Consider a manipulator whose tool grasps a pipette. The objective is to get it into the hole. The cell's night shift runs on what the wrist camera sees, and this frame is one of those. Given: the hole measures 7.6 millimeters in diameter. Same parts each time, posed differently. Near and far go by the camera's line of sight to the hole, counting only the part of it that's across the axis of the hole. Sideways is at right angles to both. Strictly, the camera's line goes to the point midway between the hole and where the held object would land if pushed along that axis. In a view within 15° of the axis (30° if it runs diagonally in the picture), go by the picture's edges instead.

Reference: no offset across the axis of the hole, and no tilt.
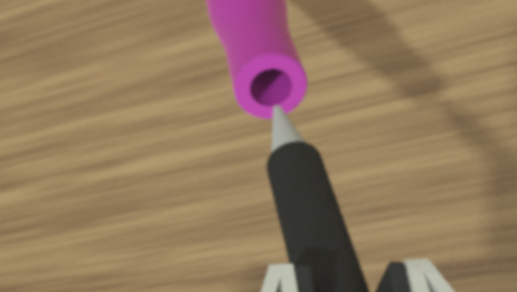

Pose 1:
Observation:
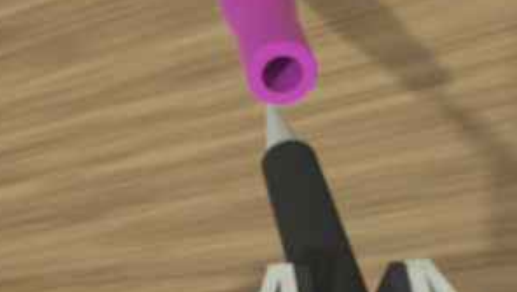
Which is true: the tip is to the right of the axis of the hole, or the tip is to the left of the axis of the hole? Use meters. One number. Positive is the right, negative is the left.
-0.004
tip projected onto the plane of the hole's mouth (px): [261, 76]

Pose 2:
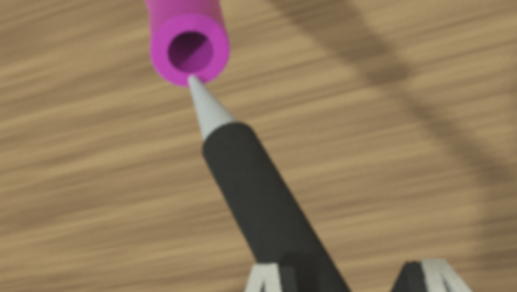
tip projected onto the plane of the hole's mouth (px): [191, 73]

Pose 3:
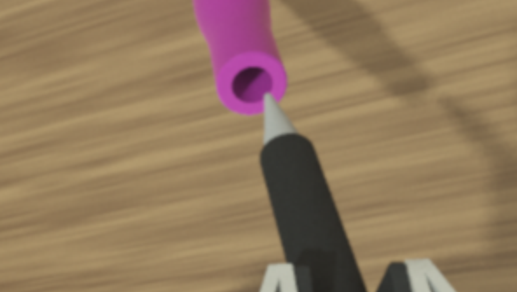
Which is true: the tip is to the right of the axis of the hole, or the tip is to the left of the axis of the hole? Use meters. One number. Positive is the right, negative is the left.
0.002
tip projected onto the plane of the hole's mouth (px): [259, 66]

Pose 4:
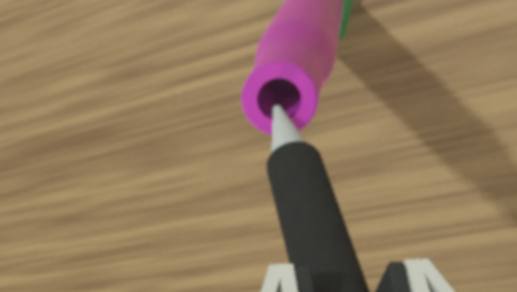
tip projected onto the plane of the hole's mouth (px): [278, 106]

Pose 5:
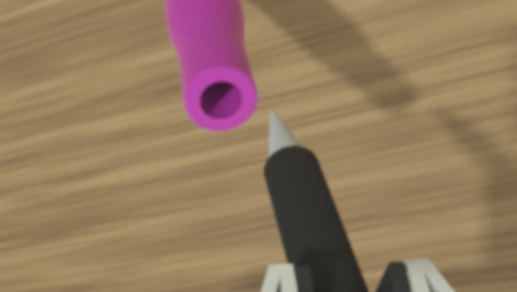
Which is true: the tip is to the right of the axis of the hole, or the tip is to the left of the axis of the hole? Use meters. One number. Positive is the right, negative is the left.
0.008
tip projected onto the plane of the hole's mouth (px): [268, 99]

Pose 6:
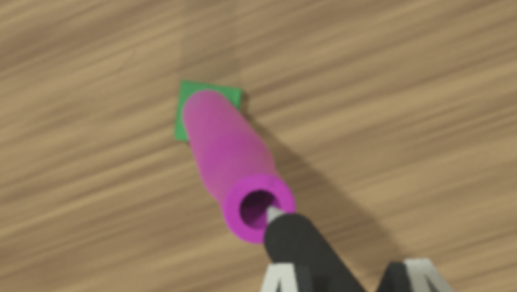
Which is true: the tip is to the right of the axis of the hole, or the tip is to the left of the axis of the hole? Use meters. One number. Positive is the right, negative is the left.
0.002
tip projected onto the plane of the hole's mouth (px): [269, 206]

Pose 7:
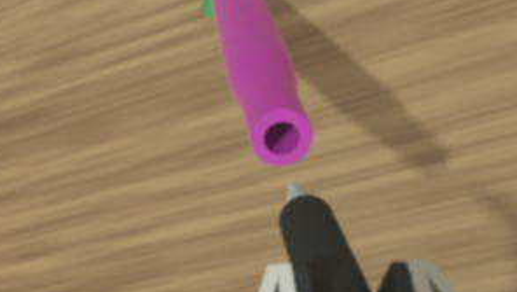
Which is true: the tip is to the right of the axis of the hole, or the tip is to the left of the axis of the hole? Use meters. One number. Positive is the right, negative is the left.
-0.001
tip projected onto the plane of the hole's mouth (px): [273, 124]
